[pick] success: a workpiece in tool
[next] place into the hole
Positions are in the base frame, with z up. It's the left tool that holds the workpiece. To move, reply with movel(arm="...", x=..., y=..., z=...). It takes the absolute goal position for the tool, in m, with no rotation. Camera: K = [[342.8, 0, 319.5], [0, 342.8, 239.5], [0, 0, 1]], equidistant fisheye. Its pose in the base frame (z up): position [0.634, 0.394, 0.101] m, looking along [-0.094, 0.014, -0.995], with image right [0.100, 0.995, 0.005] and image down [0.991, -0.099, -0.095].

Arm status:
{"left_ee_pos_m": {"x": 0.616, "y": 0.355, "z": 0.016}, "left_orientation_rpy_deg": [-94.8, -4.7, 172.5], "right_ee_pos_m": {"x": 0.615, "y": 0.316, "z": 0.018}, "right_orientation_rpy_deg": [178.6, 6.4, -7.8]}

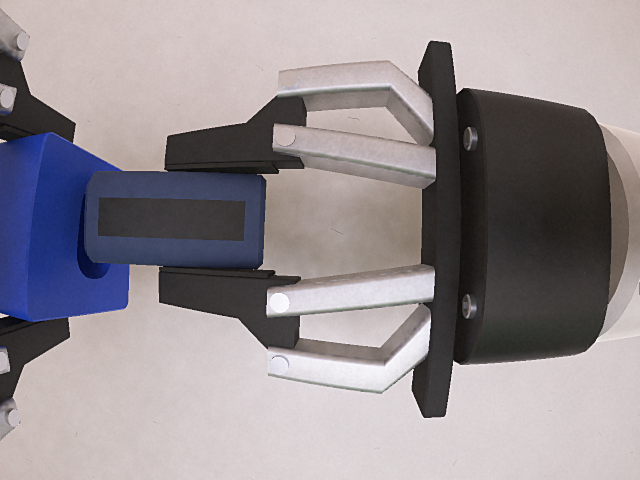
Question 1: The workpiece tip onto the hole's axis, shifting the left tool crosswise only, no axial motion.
movel(arm="left", x=0.620, y=0.355, z=0.012)

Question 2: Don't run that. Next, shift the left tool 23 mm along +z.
movel(arm="left", x=0.616, y=0.355, z=0.039)
